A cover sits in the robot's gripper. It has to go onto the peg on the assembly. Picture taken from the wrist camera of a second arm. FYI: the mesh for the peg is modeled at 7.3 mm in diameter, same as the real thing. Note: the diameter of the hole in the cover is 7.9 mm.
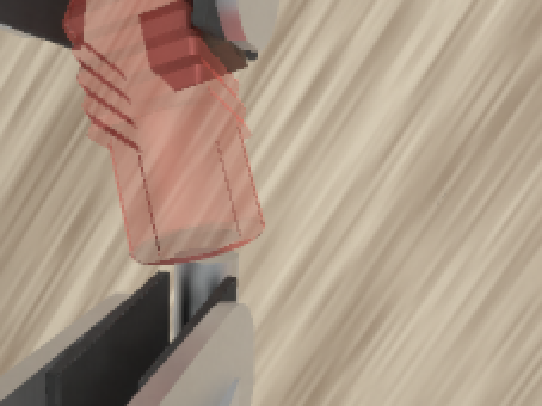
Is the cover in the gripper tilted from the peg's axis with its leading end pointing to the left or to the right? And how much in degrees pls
Right, 13 degrees
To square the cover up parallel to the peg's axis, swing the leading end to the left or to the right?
Left
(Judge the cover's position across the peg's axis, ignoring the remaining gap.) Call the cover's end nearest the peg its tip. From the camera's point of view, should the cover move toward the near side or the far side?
Toward the far side.
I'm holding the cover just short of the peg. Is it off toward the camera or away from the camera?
It's off toward the camera.
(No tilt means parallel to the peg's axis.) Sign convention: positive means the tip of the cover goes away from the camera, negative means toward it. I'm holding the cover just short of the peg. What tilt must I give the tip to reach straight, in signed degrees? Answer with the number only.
29
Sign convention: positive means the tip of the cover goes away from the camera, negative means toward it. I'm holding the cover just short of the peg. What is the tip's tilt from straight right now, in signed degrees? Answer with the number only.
-29
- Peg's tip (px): (207, 255)
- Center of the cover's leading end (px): (200, 244)
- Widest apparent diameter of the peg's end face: 64 px
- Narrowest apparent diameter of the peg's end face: 16 px
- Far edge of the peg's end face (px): (207, 247)
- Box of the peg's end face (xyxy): [174, 247, 238, 263]
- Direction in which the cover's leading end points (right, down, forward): [0.28, 0.91, -0.30]
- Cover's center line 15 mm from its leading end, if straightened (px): (204, 89)
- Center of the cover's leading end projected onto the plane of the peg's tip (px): (198, 294)
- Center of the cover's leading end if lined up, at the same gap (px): (208, 212)
